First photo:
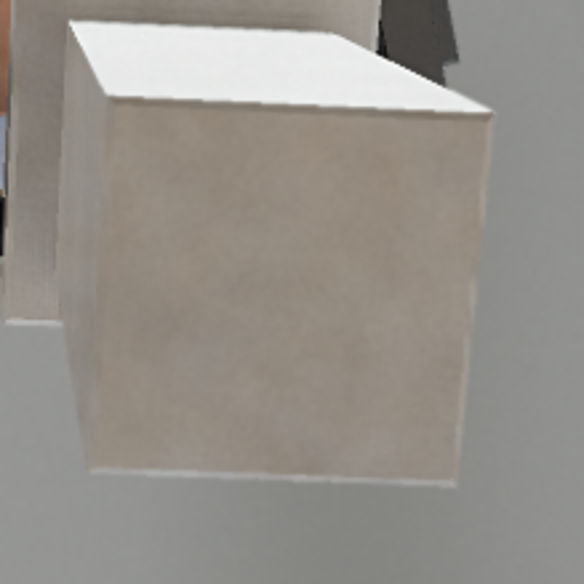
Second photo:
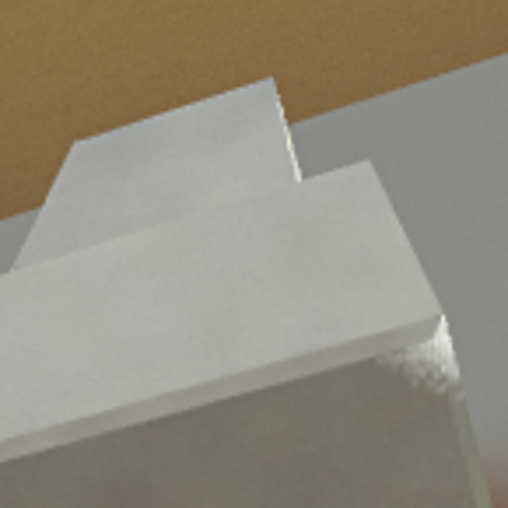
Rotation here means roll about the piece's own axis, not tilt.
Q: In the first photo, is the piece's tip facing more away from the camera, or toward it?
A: toward
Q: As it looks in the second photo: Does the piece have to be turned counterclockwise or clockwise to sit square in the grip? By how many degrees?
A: clockwise, 17.9°
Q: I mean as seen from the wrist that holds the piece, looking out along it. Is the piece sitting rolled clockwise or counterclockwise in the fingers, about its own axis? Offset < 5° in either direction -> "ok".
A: counterclockwise
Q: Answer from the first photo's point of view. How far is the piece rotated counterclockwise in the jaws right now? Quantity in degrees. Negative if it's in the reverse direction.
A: -17.9
